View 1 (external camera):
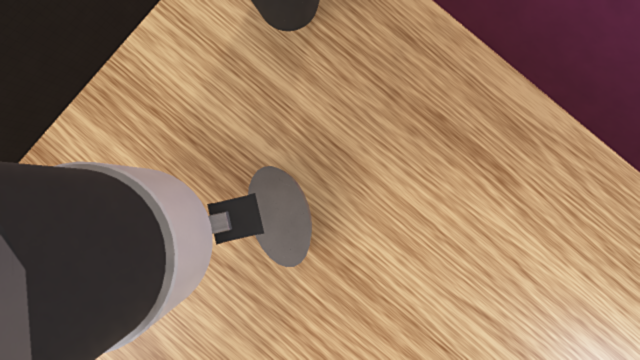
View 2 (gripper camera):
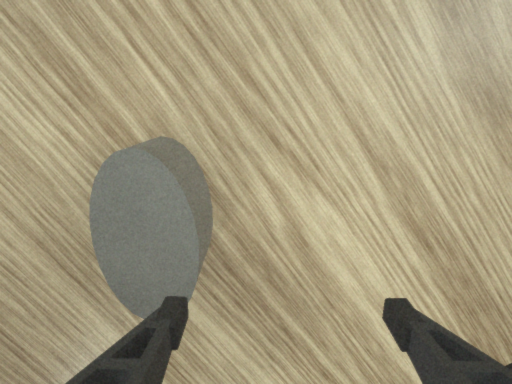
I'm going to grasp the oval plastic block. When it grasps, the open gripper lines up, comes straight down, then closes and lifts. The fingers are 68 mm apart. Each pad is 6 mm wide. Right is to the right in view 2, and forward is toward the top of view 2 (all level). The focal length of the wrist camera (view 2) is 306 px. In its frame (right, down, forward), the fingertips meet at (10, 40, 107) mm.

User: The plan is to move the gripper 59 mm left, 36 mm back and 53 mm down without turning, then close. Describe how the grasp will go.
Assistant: It slips out as the fingers close.

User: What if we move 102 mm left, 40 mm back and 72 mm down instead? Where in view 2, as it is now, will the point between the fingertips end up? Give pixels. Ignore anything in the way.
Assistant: (106, 286)
